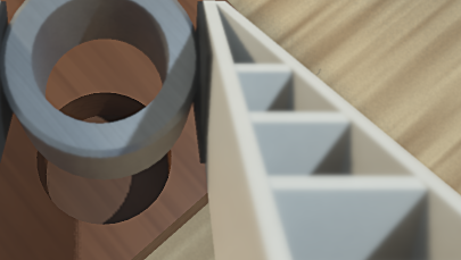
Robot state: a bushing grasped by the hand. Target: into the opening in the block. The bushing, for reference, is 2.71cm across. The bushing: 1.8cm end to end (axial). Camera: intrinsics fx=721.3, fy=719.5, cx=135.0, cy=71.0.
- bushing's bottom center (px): [104, 93]
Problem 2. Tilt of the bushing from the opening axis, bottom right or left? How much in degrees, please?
left, 1°
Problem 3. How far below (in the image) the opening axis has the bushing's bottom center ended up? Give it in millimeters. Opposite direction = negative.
0.8
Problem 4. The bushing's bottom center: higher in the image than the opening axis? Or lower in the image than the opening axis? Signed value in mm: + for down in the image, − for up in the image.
0.8
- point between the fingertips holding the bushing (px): [103, 53]
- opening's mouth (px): [104, 156]
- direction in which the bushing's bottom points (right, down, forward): [-0.01, 0.31, 0.95]
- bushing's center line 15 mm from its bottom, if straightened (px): [99, 60]
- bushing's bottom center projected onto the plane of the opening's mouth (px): [113, 160]
